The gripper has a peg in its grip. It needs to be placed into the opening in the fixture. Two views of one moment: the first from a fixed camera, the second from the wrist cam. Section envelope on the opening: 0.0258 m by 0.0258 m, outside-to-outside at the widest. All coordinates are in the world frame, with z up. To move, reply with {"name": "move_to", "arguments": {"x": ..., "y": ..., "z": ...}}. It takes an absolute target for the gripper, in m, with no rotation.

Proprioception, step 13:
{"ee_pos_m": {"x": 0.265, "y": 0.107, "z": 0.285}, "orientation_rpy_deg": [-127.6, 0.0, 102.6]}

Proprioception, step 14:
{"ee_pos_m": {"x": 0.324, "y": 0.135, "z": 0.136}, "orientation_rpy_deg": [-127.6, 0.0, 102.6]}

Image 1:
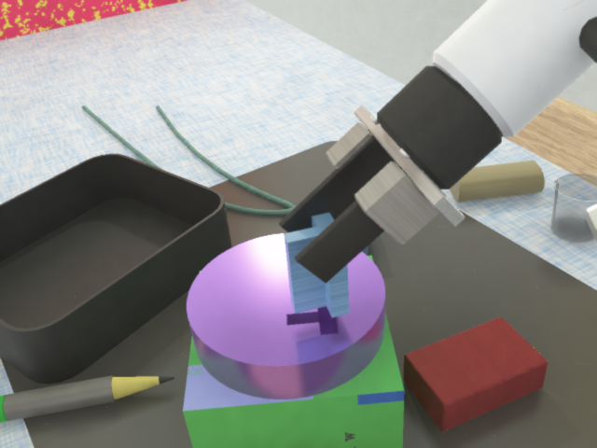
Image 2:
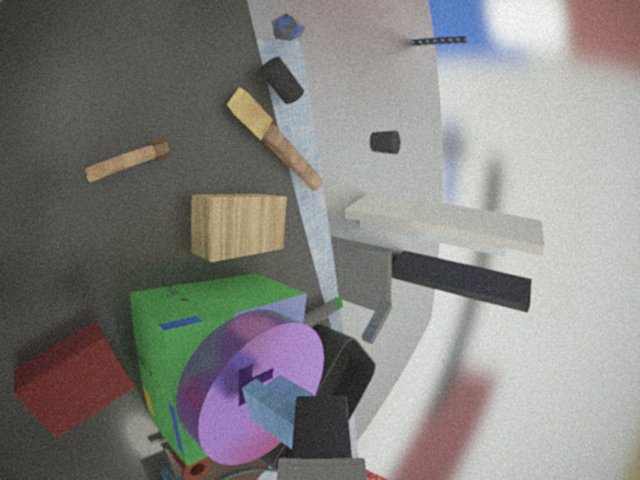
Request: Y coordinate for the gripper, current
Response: 0.135
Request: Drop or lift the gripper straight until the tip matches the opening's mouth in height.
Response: {"name": "move_to", "arguments": {"x": 0.324, "y": 0.135, "z": 0.127}}
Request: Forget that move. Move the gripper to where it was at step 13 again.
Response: {"name": "move_to", "arguments": {"x": 0.265, "y": 0.107, "z": 0.285}}
